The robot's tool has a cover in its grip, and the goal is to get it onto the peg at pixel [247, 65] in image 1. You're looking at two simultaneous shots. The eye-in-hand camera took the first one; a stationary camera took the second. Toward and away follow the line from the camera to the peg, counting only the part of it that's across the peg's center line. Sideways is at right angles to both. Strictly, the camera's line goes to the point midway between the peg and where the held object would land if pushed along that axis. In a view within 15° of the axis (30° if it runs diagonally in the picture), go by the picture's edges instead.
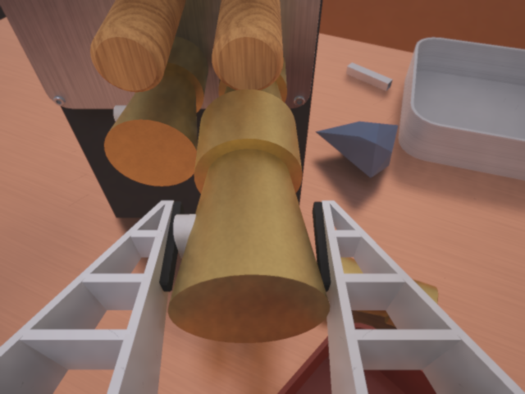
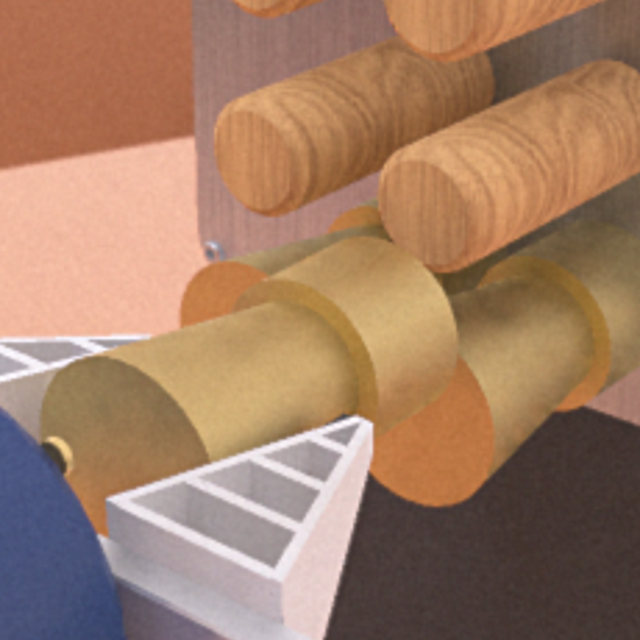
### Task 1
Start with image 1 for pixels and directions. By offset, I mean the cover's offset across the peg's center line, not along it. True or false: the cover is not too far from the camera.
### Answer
False
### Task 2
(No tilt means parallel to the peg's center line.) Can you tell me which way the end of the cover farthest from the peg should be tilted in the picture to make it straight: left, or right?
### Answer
Left
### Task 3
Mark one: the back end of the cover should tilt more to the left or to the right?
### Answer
left
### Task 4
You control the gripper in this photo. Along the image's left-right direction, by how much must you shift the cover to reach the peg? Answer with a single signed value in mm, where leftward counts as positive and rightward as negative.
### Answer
+1.2 mm
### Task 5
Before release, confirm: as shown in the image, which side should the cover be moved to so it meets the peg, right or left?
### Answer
Left
